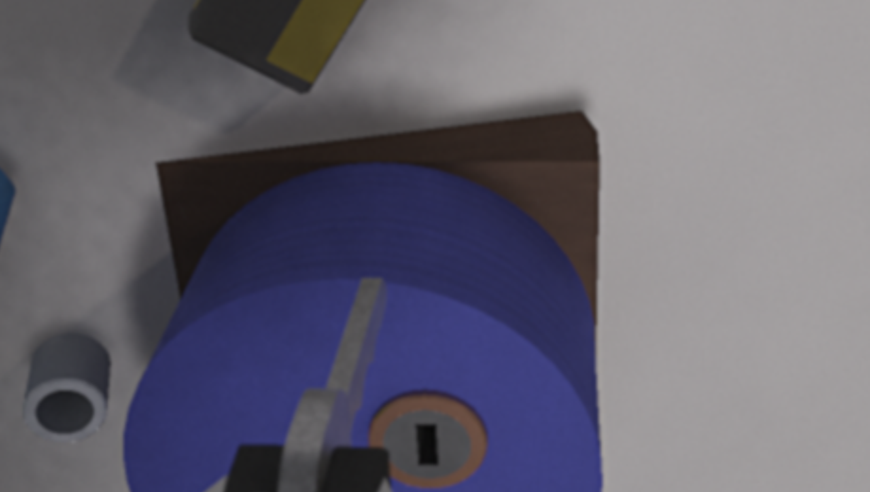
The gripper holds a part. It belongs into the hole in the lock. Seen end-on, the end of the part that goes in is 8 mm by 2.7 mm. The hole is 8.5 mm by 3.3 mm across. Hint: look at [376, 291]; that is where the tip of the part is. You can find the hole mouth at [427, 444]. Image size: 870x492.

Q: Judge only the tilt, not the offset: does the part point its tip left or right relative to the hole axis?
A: right

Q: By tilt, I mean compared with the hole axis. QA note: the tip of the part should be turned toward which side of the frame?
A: Left

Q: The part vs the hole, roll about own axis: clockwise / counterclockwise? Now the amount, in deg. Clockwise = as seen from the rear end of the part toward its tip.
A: clockwise, 1.6 degrees

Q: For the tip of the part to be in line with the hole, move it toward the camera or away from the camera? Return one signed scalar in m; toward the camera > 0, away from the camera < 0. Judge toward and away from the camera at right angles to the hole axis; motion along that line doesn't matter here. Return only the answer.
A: -0.0307

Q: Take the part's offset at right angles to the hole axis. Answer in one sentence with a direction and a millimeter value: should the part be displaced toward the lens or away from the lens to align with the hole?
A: It should be displaced 30.7 mm away from the lens.

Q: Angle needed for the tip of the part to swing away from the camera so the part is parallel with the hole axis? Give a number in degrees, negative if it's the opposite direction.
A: -0.8

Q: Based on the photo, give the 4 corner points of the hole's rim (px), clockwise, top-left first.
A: [415, 423], [436, 423], [439, 465], [418, 465]

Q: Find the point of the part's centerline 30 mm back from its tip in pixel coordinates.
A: [335, 427]

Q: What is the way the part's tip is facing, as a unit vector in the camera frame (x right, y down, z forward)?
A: [0.05, -0.46, 0.89]

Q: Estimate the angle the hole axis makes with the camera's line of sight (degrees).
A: 41.1 degrees

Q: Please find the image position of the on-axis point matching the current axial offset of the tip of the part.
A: [423, 468]

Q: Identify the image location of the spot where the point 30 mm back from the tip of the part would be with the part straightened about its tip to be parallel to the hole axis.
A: [342, 431]

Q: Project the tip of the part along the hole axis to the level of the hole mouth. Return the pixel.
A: [381, 270]
